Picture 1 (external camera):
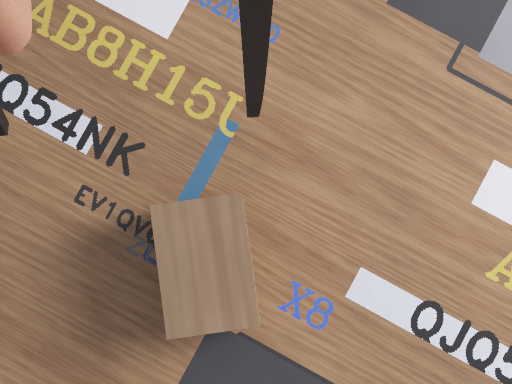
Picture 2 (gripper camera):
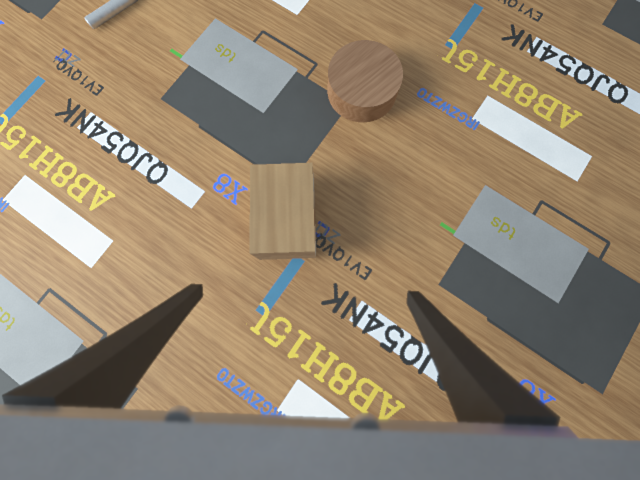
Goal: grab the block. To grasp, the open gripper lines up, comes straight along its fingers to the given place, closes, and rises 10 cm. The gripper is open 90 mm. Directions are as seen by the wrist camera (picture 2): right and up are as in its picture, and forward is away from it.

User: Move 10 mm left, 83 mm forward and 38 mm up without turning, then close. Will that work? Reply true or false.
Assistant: true
